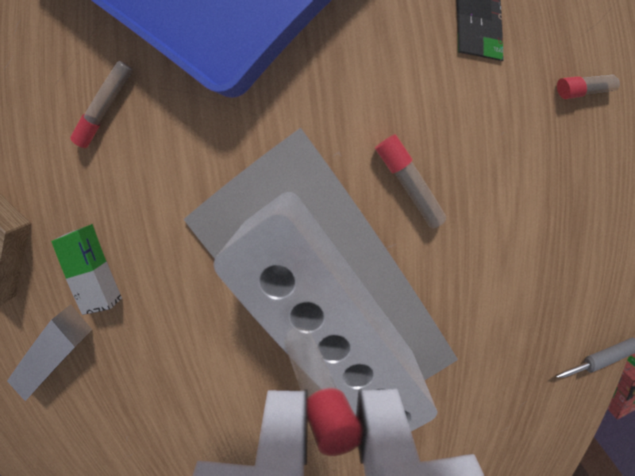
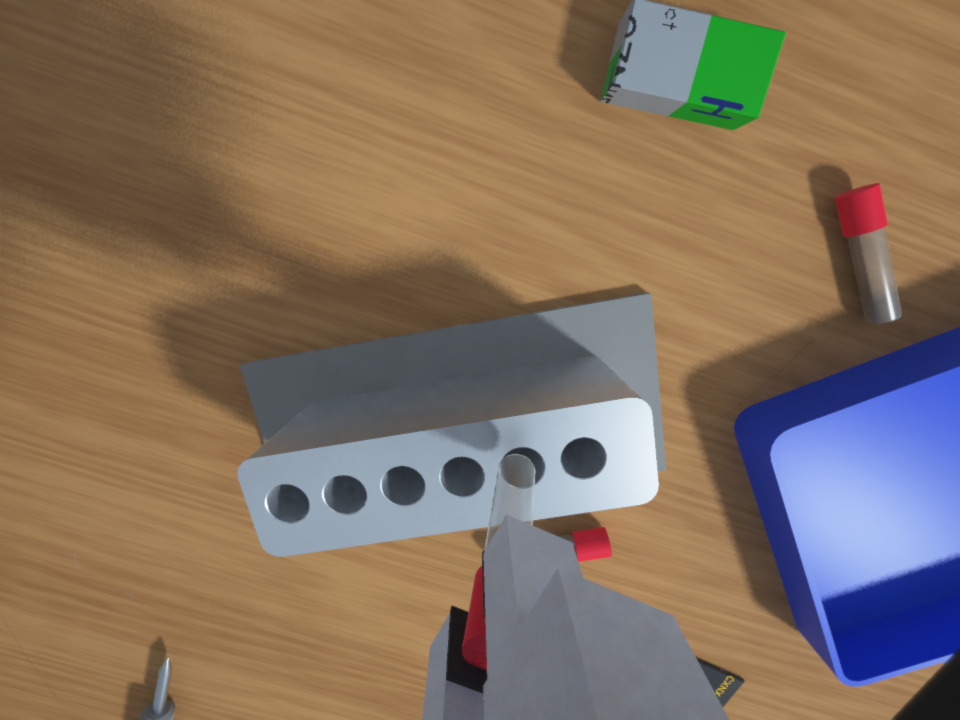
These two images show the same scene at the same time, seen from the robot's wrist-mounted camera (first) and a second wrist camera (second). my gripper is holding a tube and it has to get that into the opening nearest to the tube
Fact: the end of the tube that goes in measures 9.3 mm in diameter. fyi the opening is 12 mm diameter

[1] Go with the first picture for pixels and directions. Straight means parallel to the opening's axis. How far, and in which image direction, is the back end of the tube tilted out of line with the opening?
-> 15.1° to the right
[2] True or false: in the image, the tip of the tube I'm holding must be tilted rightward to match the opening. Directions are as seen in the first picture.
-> True
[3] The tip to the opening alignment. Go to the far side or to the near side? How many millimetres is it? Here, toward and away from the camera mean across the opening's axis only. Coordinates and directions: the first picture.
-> 3.9 mm to the near side
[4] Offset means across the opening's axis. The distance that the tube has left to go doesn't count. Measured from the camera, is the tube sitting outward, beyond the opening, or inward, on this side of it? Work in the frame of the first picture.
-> Outward
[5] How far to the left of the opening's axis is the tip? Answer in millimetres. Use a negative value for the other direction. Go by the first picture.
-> 2.7
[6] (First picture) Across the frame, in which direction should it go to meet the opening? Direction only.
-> right
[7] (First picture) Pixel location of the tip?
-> [297, 338]
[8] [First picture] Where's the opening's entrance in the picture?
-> [306, 317]
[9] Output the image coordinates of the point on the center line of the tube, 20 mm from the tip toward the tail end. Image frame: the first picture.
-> [313, 375]
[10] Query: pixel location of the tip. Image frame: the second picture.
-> [516, 467]
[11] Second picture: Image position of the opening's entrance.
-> [522, 468]
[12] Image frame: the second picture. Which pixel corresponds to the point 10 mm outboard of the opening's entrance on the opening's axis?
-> [525, 487]
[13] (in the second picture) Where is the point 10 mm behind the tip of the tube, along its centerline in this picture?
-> [513, 496]
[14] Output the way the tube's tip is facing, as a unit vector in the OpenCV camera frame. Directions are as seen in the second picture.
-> [0.15, -0.45, 0.88]
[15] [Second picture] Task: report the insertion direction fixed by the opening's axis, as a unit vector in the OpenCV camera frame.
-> [0.02, -0.24, 0.97]
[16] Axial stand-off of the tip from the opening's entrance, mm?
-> 7.6 mm
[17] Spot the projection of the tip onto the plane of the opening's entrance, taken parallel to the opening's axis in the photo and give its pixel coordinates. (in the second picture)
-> [514, 453]
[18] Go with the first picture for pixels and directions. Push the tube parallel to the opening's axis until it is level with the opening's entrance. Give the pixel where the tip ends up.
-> [298, 326]
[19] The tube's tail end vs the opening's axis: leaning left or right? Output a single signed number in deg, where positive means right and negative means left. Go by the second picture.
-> -9.7
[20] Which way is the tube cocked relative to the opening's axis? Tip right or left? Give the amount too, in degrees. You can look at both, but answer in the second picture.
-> 9.7 degrees right
